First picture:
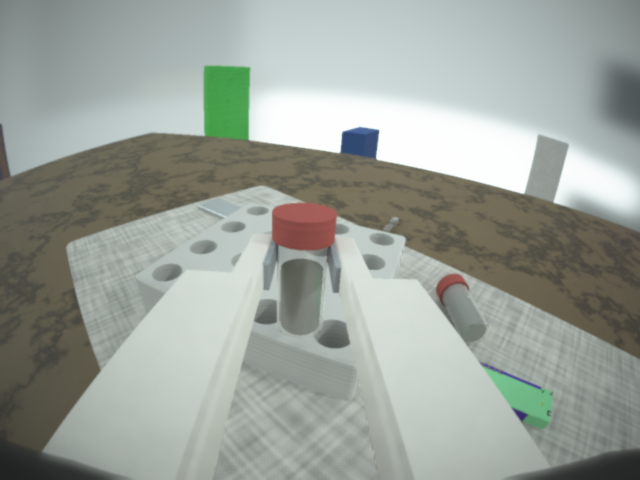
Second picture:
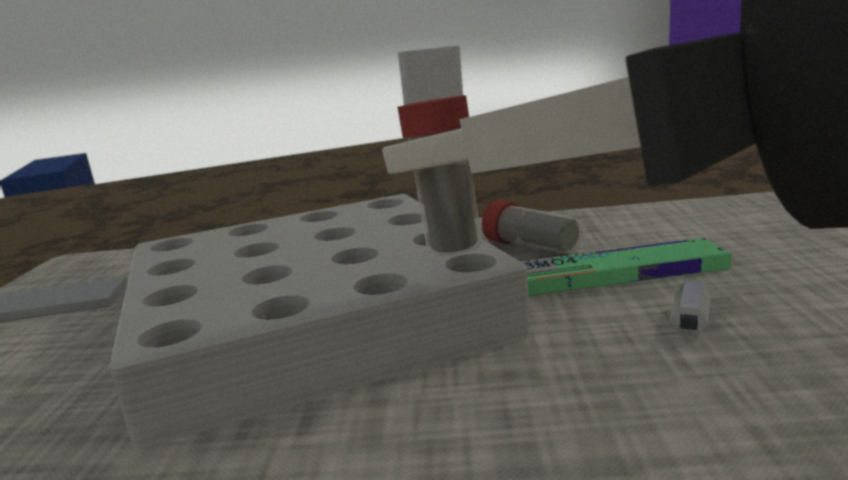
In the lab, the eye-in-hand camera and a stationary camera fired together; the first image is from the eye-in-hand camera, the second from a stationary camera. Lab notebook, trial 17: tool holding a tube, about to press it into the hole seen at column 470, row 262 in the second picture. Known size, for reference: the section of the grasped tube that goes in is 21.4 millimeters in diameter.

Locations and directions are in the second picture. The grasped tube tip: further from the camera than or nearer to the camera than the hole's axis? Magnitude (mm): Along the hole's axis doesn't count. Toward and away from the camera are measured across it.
19.5 mm nearer
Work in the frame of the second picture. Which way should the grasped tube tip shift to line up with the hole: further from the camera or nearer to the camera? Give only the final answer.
Further
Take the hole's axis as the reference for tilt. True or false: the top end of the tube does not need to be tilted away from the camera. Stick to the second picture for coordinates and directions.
True
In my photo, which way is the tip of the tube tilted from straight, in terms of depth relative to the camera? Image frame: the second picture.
Toward the camera
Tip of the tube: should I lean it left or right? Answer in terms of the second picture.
Left.
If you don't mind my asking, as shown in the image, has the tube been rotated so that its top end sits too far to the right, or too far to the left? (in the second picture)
Its top end sits 4° too far to the left.
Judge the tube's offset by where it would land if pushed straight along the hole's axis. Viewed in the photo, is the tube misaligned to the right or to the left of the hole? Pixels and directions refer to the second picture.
Left
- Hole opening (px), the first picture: [333, 333]
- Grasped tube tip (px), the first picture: [299, 325]
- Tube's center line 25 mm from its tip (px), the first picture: [301, 280]
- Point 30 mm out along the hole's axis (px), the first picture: [339, 288]
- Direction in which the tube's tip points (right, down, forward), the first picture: [-0.06, 0.92, 0.38]
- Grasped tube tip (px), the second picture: [454, 248]
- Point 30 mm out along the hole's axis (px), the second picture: [465, 194]
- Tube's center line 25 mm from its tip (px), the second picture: [444, 184]
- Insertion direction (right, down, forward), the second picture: [0.10, 0.94, 0.33]
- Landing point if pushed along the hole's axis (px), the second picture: [457, 281]
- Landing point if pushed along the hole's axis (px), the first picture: [299, 345]
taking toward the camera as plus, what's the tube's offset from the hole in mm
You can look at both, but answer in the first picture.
+10.7 mm
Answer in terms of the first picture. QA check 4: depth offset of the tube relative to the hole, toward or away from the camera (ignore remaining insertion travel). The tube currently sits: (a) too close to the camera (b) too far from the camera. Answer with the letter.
a
